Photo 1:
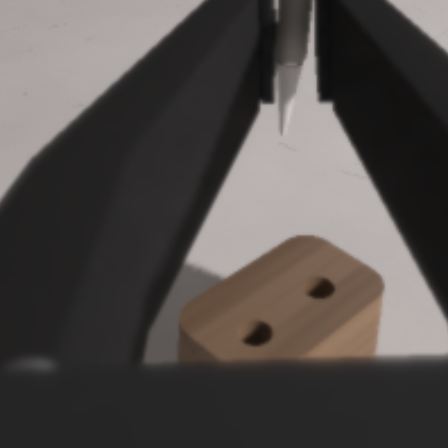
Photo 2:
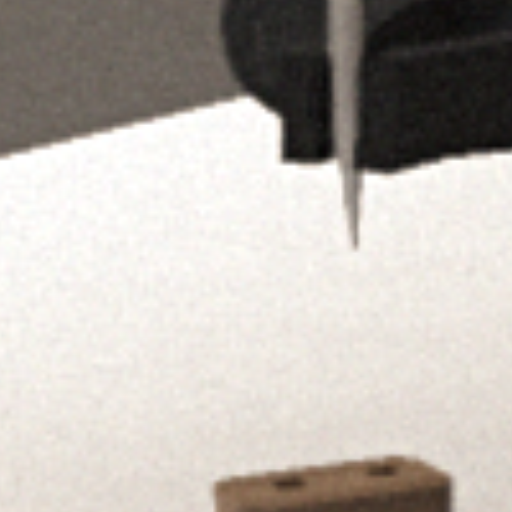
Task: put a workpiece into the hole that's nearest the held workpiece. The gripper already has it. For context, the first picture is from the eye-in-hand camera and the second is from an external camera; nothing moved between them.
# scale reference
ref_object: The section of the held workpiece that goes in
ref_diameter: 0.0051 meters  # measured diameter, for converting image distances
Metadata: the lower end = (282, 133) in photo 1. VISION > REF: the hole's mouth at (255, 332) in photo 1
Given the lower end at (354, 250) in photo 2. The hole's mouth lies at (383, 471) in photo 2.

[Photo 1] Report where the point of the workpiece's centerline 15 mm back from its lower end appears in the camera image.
(289, 63)
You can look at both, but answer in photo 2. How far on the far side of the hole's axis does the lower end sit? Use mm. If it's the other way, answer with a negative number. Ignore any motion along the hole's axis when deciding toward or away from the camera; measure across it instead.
-2
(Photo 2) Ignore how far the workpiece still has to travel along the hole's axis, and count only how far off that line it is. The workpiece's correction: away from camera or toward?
Away from the camera.
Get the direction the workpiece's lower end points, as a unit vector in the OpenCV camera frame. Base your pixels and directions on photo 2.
[0.02, 0.97, 0.24]
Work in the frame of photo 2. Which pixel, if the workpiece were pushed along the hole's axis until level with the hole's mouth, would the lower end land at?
(362, 475)
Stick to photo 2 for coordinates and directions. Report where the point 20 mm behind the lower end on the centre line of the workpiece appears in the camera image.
(350, 141)
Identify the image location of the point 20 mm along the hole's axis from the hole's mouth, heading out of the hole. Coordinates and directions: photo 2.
(379, 368)
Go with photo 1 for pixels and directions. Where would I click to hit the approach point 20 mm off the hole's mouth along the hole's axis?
(260, 249)
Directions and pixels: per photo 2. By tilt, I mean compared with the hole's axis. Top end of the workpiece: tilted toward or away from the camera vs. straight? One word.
away
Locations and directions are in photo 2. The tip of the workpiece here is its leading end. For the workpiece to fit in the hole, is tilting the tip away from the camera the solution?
Yes
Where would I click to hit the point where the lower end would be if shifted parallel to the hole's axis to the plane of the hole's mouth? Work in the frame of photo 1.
(268, 319)
